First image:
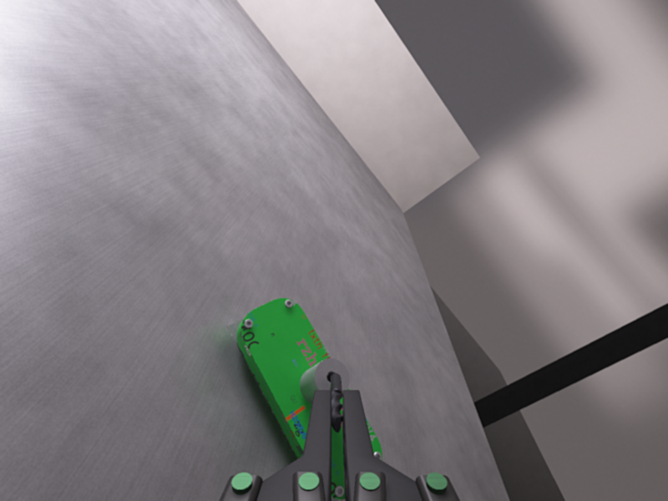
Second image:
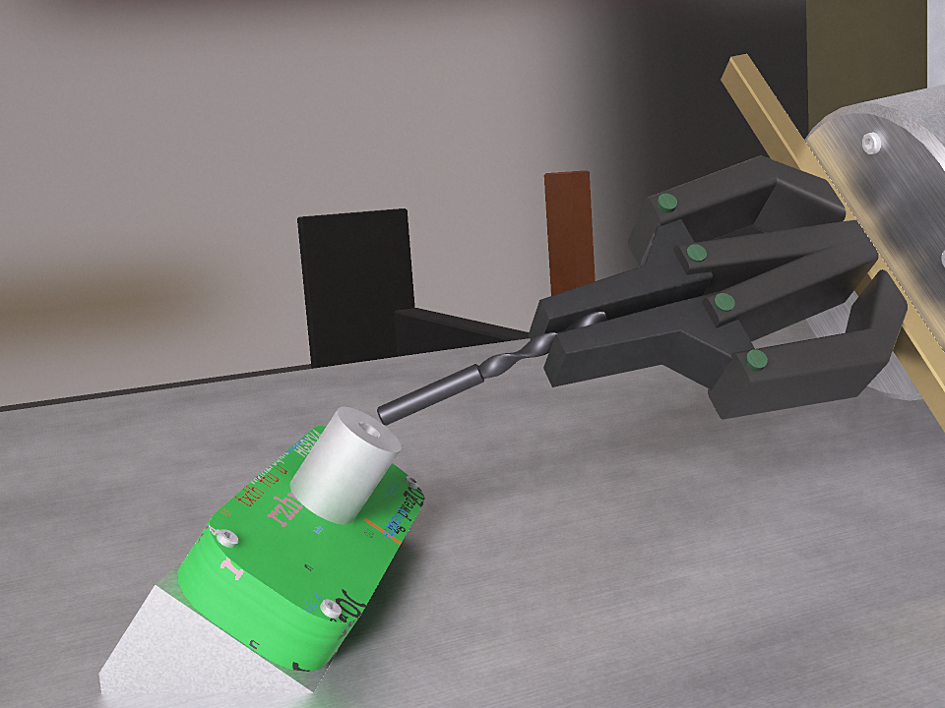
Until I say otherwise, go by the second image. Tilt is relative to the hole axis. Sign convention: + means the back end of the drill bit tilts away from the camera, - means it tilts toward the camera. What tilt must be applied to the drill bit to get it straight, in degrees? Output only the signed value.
-9
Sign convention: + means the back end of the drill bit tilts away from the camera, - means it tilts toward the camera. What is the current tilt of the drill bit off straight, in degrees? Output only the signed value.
+9
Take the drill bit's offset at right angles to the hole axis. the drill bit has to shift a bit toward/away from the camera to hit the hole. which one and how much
toward, 0.9 mm
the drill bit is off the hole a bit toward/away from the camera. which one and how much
away, 0.9 mm
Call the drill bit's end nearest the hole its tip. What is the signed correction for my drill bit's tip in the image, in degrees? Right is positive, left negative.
32°
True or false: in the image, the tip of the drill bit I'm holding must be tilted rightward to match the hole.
True
